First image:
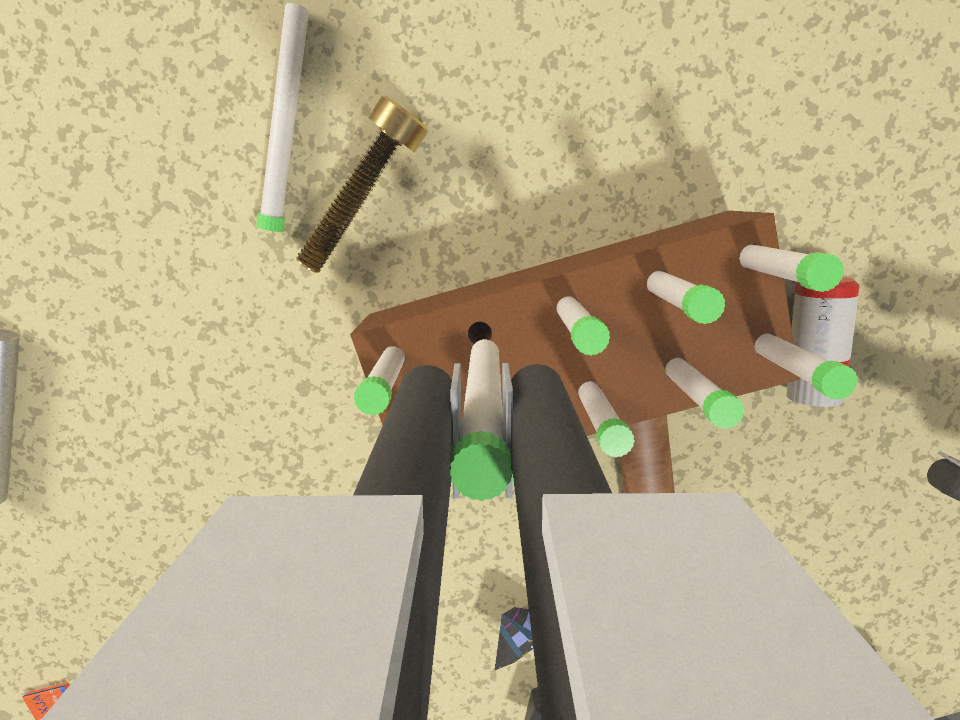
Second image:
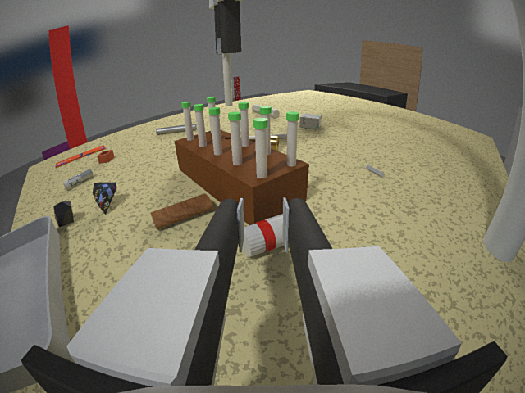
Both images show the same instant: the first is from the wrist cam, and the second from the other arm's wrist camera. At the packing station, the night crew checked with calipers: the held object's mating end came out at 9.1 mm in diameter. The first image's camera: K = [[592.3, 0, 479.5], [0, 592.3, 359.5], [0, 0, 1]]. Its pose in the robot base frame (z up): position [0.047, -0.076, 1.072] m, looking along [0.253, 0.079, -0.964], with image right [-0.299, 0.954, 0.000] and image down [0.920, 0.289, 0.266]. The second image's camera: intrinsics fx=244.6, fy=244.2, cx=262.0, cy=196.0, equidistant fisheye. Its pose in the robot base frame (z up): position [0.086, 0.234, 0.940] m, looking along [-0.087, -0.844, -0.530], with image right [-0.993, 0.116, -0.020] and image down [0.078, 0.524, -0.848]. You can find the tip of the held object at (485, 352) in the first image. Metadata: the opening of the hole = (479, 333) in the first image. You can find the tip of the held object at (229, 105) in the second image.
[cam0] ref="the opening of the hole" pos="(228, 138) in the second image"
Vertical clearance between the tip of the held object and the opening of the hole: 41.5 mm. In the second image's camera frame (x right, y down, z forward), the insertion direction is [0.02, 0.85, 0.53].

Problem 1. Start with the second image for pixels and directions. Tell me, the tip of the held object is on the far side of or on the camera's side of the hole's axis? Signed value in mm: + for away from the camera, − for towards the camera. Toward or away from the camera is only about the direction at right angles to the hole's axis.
-0.7

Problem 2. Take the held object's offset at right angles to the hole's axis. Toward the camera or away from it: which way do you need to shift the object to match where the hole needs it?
Away

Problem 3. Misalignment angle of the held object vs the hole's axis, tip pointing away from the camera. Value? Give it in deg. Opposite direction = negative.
-1

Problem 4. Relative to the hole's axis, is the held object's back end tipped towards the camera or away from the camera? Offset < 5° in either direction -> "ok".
ok
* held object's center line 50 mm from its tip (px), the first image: (483, 402)
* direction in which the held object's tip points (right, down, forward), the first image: [0.02, -0.26, 0.97]
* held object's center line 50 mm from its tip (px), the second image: (226, 64)
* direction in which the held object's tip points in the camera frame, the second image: [0.02, 0.86, 0.51]
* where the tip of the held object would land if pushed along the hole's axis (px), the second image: (231, 138)
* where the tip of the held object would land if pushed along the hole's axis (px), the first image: (484, 325)
